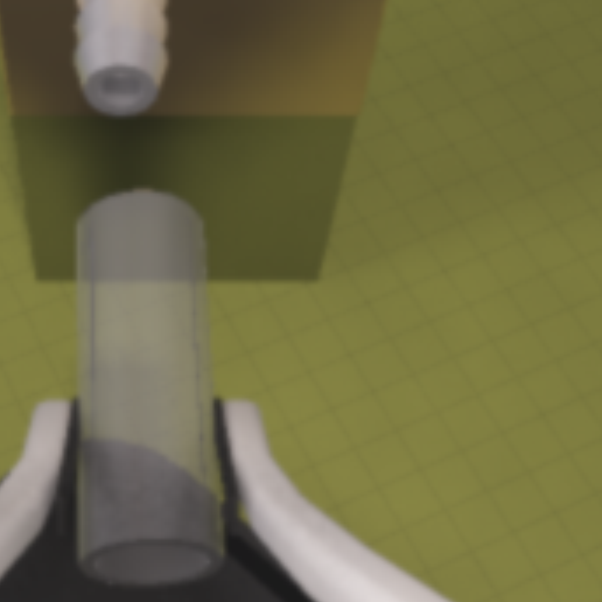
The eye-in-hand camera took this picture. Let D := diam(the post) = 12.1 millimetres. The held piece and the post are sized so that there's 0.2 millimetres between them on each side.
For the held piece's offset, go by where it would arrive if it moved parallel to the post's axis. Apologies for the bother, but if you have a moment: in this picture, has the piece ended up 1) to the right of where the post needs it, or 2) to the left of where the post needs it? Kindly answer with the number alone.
1

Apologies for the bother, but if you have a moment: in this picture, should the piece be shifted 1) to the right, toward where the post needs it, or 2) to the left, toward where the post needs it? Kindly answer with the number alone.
2

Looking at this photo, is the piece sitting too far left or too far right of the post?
It's sitting too far right.

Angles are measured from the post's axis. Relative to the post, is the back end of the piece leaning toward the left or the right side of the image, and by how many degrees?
Toward the right side, 1.8 degrees

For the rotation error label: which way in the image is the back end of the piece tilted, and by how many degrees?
Right, 1.8°

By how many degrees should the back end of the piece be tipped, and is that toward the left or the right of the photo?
1.8°, toward the left.

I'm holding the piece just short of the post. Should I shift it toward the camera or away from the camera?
I should shift it toward the camera.

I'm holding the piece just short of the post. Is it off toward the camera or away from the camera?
It's off away from the camera.
